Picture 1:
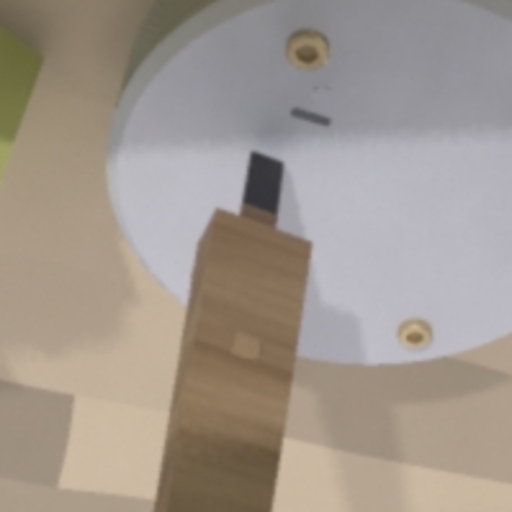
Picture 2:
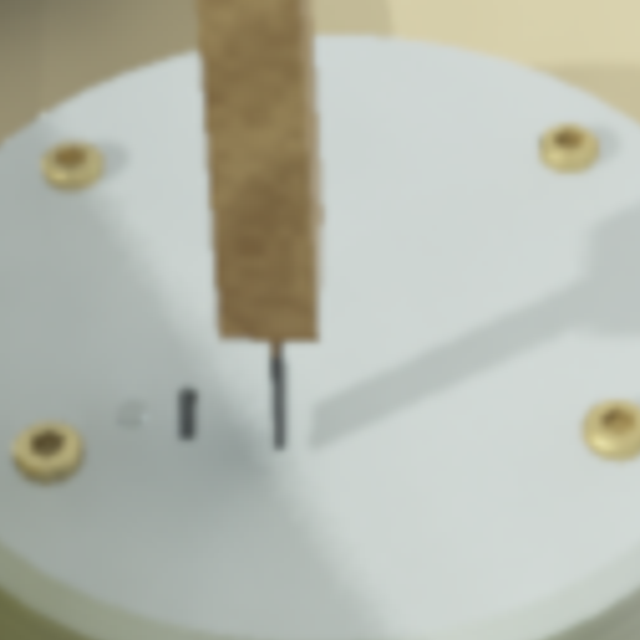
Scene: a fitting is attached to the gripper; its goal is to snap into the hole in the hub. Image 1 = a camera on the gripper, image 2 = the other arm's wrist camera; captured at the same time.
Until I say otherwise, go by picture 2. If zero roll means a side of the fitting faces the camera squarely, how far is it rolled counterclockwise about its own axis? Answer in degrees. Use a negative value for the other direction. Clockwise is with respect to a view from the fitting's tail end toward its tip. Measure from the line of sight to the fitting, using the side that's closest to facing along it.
-5.0
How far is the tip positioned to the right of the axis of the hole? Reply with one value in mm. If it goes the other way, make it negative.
+5.8
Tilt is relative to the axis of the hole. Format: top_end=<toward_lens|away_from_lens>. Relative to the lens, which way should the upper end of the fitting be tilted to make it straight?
top_end=away_from_lens
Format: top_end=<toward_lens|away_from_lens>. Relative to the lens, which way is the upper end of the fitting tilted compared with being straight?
top_end=toward_lens
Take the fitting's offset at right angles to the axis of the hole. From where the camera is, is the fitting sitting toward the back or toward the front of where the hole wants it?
front
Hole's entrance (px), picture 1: (311, 117)
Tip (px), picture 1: (267, 158)
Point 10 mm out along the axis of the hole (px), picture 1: (307, 179)
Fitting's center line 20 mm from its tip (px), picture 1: (246, 292)
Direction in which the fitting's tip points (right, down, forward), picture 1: [0.15, -0.72, 0.68]
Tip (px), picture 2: (281, 427)
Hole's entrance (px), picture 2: (186, 413)
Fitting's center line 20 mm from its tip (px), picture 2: (267, 187)
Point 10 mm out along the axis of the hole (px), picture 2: (174, 298)
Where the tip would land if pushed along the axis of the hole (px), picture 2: (282, 442)
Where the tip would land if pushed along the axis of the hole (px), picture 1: (268, 150)
